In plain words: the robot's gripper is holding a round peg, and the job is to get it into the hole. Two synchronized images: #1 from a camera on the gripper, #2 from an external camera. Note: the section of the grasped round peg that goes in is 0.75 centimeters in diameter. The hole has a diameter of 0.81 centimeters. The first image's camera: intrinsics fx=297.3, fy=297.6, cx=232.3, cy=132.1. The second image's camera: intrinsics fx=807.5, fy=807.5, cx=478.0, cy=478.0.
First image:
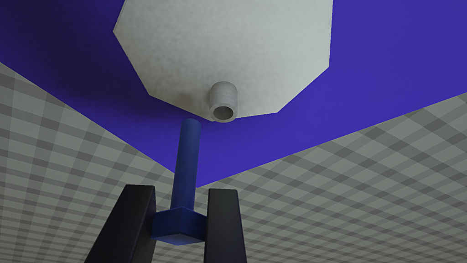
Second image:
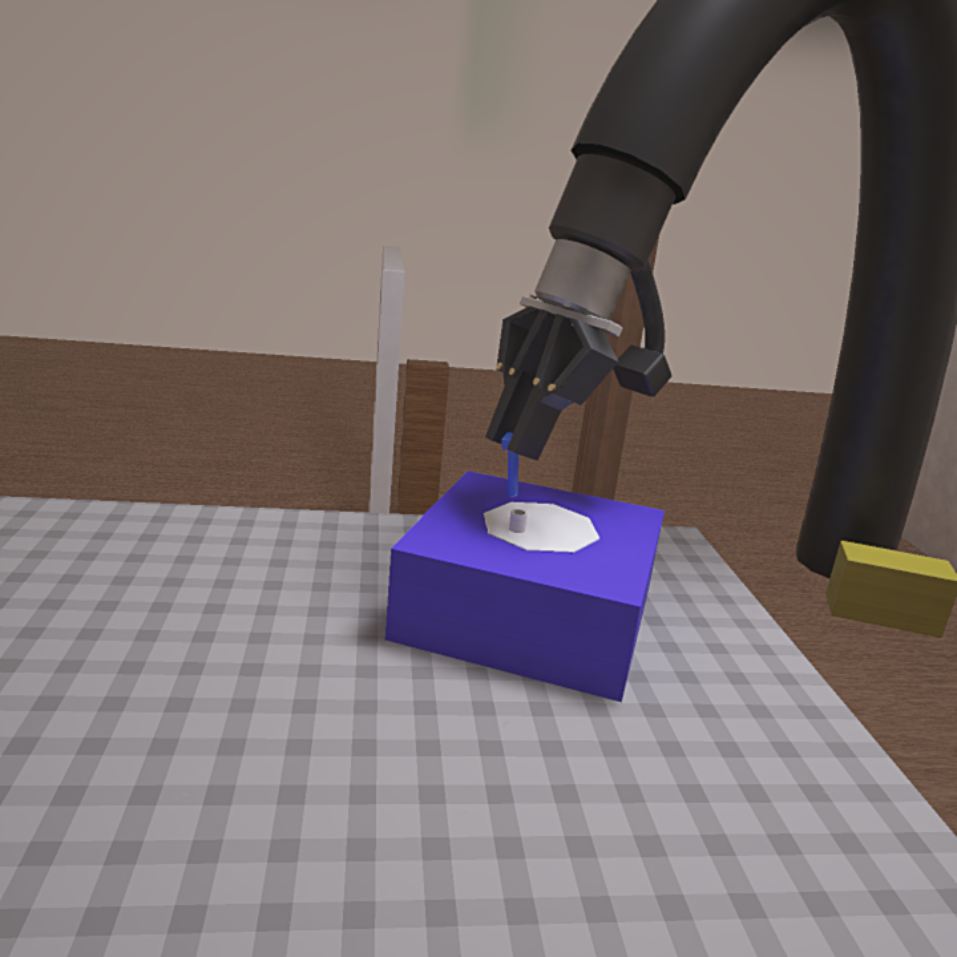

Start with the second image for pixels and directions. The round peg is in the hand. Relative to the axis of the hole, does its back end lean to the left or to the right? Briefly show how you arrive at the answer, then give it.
Tip at [512, 494]
30 mm back along its center line: [513, 454]
If it were straight, that would be at [518, 453]
The difference has a component of 4.6 px to the left
At about 1.5 px/mm, that's 4.6 / 1.5 = 3.1 mm
Its back end leans asin(3.1 / 30) = 6° that way, so its tip points to the right
Answer: left
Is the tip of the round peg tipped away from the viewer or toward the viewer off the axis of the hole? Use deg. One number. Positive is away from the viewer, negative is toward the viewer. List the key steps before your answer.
If it were straight, the round peg would be seen about 68° from end-on
It's seen about 64° from end-on
Its back end leans 68 - 64 = 4° toward the viewer, so its tip points away from the viewer
Answer: 4
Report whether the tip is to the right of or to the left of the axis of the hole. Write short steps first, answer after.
Tip at [512, 494], hole at [519, 512]
Gap along the axis ≈ 7.6 mm
Pushed straight in, it lands at [511, 505]
Its miss has a component of 8.5 px to the left
Scale that way ≈ 1.47 px/mm
Offset = 8.5 / 1.47 = 5.8 mm
Answer: left
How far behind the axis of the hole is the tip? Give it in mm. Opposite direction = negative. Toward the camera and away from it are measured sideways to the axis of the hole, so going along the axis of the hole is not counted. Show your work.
The second image: tip at [512, 494], hole at [519, 512]
The first image: tip at [191, 121], hole at [223, 113]
Let g be the gap along the axis, d the offset away from the second image's camera, and s the offset to the right in the second image
s ≈ -5.8 mm
In the second image it looks 11.3 mm out along the axis: 0.92 g + 0.39 d = 11.3
In the first image it looks 3.6 mm out along the axis: 0.73 g - 0.45 d - 0.51 s = 3.6
Solving: g = 7.6 mm, d = 11.0 mm
Answer: 11.0
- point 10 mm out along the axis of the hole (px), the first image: [222, 132]
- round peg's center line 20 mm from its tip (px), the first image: [186, 170]
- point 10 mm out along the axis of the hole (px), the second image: [521, 498]
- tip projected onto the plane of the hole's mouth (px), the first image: [193, 107]
